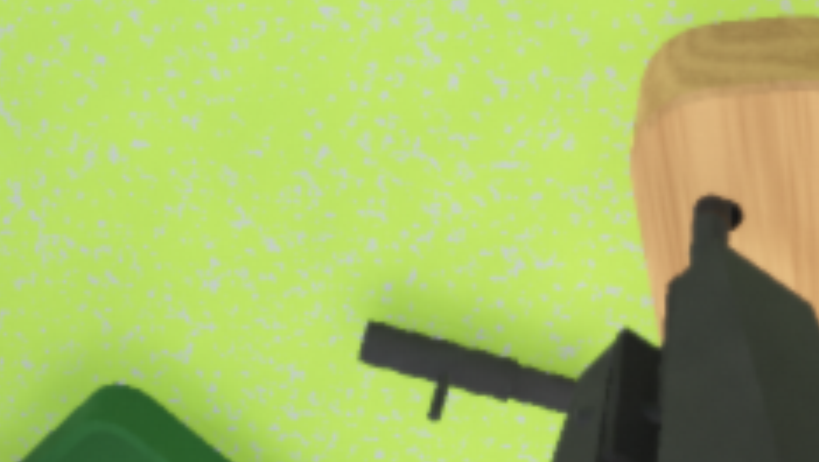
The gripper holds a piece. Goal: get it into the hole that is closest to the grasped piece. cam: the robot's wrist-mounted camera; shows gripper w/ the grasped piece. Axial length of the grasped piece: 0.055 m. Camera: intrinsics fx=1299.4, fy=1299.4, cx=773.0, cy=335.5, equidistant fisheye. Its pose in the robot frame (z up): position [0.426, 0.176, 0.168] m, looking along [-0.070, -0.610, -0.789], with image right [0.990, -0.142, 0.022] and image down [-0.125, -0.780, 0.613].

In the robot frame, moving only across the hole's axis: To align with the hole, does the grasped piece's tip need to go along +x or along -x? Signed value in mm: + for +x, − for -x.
1.3
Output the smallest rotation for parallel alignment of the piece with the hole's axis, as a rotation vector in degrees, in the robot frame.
[-1, 1, 0]
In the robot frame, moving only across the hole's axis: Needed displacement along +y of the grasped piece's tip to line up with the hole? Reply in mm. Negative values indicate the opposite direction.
-1.4
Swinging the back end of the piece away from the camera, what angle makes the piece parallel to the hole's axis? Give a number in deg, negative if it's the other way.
-1
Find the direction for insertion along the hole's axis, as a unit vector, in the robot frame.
[0.00, 0.00, -1.00]
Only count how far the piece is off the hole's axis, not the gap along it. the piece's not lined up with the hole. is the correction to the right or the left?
to the right
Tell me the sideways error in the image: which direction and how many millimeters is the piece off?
Left, 1.5 mm
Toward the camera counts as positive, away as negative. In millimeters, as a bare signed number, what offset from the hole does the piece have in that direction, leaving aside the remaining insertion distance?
1.1
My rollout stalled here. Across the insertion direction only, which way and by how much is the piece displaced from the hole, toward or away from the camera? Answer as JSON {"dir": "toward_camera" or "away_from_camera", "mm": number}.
{"dir": "toward_camera", "mm": 1.1}
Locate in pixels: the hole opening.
(722, 215)
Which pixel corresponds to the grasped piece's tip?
(711, 209)
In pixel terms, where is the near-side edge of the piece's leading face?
(711, 193)
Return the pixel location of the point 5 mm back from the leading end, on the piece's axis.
(710, 230)
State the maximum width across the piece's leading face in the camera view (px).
36 px
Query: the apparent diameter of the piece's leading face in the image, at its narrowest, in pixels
30 px
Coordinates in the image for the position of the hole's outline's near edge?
(723, 198)
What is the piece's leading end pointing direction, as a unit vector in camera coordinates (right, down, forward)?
[0.00, -0.63, 0.78]
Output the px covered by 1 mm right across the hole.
7.5
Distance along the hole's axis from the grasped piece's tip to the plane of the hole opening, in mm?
0.2 mm
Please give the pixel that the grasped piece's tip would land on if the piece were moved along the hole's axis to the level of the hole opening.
(711, 208)
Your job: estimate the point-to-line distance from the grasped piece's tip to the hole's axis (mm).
1.9 mm
